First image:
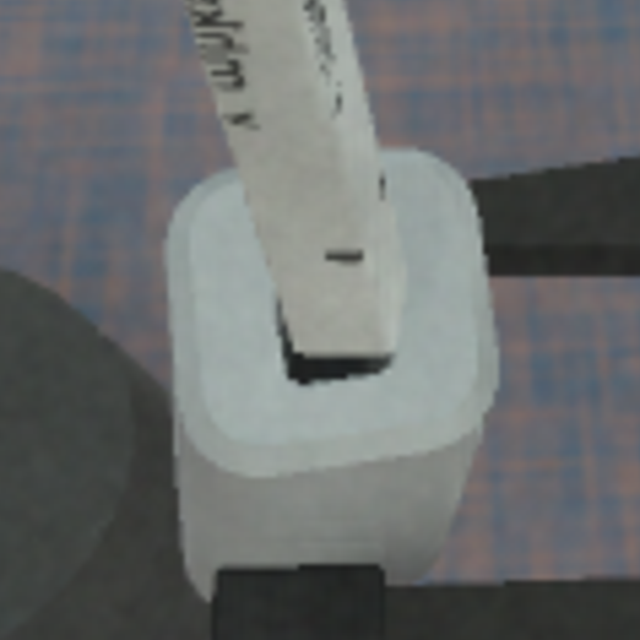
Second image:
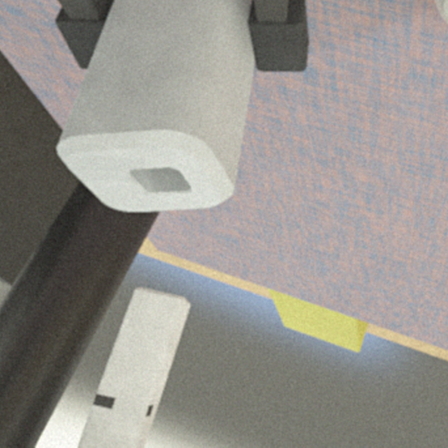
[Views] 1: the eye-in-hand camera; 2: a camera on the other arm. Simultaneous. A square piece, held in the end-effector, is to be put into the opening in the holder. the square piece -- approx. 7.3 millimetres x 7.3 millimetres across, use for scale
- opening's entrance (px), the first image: [335, 326]
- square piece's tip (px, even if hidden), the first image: [351, 311]
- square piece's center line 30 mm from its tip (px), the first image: [285, 72]
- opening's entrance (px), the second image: [160, 181]
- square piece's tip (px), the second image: [164, 294]
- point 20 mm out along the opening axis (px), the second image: [129, 306]
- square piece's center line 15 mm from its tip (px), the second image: [124, 411]
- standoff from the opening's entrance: 18.5 mm
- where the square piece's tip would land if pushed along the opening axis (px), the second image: [189, 180]
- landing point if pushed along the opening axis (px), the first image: [339, 387]

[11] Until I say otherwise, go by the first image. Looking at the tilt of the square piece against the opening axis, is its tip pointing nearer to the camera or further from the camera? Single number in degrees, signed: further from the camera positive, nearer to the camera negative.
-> -10

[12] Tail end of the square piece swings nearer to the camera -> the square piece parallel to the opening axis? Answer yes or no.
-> yes

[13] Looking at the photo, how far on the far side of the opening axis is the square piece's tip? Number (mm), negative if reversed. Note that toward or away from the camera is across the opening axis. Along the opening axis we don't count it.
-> -4.8

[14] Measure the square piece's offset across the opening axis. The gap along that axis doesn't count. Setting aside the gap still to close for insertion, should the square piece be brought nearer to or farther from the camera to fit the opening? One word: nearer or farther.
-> farther

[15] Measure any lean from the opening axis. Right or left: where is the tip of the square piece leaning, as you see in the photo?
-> right

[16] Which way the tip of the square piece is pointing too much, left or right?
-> It points too much to the right.

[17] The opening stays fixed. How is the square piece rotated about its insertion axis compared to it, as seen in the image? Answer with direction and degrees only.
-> clockwise 15 degrees

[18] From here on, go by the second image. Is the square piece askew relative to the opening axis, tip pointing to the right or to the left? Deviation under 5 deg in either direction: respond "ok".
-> right

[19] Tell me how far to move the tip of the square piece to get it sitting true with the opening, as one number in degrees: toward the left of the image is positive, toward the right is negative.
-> 7°

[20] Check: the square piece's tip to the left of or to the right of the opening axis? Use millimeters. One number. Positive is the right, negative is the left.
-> 4.4

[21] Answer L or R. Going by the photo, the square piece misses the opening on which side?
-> R
